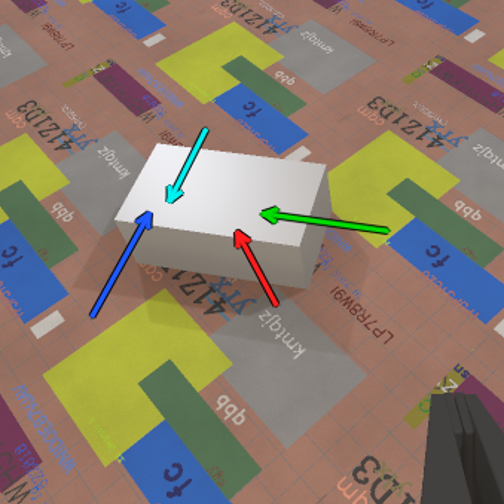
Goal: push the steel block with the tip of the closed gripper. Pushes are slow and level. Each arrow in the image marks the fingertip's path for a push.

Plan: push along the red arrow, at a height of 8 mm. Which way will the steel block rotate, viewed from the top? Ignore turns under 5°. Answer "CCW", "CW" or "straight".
CCW
